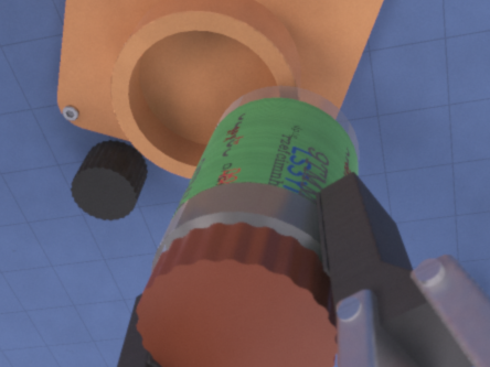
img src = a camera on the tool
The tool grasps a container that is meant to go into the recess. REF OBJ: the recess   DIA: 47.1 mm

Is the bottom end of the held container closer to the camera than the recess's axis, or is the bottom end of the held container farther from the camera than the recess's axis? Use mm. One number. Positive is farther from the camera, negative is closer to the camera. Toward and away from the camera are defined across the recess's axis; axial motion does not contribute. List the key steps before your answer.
Leading end at (286, 150), recess at (204, 104)
Gap along the axis ≈ 3.1 mm
Pushed straight in, it lands at (286, 144)
Its miss has a component of 23.2 px farther from the camera
Scale that way ≈ 2.78 px/mm
Offset = 23.2 / 2.78 = 8.3 mm
Answer: +8.3

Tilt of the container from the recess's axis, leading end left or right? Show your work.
Leading end at (286, 150)
50 mm back along its center line: (259, 250)
If it were straight, that would be at (277, 255)
The difference has a component of 18.4 px left
At about 4.01 px/mm, that's 18.4 / 4.01 = 4.6 mm
Its rear end leans asin(4.6 / 50) = 5° that way, so its leading end points right
Answer: right

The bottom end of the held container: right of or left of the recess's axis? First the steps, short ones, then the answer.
Leading end at (286, 150), recess at (204, 104)
Gap along the axis ≈ 3.1 mm
Pushed straight in, it lands at (286, 144)
Its miss has a component of 88.7 px right
Scale that way ≈ 3.21 px/mm
Offset = 88.7 / 3.21 = 27.6 mm
Answer: right

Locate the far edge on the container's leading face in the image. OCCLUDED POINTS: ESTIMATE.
(273, 201)

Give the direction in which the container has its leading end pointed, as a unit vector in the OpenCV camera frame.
[0.15, -0.56, 0.82]

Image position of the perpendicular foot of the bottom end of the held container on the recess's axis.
(202, 109)

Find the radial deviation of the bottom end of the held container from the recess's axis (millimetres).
28.9 mm
